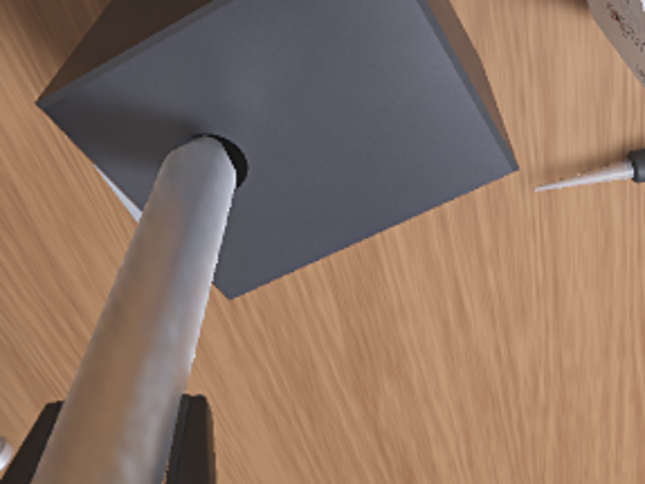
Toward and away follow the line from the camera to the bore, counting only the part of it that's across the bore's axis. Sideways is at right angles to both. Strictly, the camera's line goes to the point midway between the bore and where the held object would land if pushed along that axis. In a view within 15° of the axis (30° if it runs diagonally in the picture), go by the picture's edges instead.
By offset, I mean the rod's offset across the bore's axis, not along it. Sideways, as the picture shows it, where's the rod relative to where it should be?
Too far left
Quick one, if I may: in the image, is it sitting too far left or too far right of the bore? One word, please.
left
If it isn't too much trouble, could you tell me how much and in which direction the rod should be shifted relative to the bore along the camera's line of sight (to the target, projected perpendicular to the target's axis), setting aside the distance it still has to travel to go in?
4.1 mm away from the camera
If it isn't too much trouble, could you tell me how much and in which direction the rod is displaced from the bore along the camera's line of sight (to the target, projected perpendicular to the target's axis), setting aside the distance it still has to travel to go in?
4.1 mm toward the camera
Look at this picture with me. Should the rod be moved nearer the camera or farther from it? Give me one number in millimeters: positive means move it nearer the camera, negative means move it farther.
-4.1 mm
